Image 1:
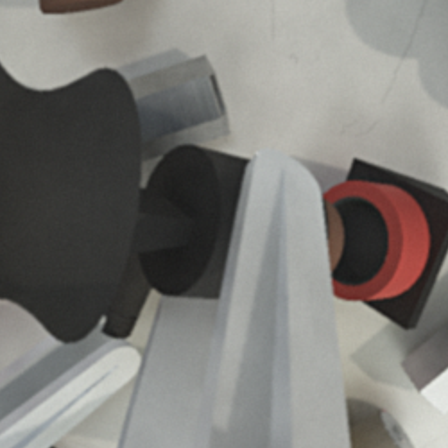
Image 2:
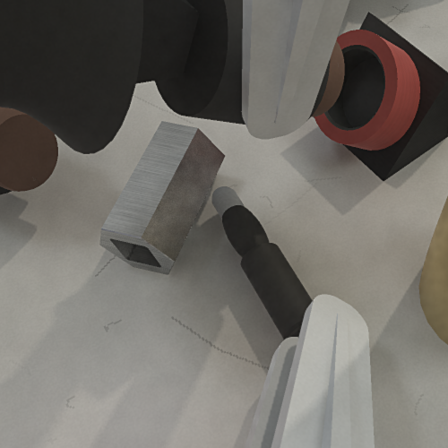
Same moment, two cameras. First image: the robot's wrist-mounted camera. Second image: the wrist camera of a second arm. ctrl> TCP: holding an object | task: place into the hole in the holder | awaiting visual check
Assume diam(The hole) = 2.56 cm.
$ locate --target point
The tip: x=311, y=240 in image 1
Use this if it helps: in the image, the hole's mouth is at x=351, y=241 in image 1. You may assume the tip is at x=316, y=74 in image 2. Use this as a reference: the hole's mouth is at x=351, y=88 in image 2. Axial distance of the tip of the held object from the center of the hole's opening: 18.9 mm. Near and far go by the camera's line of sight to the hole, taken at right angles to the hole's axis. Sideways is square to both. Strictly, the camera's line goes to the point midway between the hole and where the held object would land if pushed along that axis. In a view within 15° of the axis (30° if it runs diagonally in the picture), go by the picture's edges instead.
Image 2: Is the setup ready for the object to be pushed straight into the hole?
No. Tilt the object's tail end 5 degrees up in the image and 5 degrees closer to the camera, pivoting on its tip. Then push it straight in.
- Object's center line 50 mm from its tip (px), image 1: x=157, y=216
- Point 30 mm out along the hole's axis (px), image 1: x=284, y=240
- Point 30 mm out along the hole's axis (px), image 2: x=292, y=65
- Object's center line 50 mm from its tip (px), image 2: x=167, y=35
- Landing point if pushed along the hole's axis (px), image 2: x=351, y=88
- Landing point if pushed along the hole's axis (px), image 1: x=351, y=241

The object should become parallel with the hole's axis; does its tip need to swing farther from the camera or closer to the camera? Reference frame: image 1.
Farther

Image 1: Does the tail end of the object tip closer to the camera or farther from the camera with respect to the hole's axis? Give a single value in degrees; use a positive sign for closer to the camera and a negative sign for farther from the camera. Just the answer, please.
-4
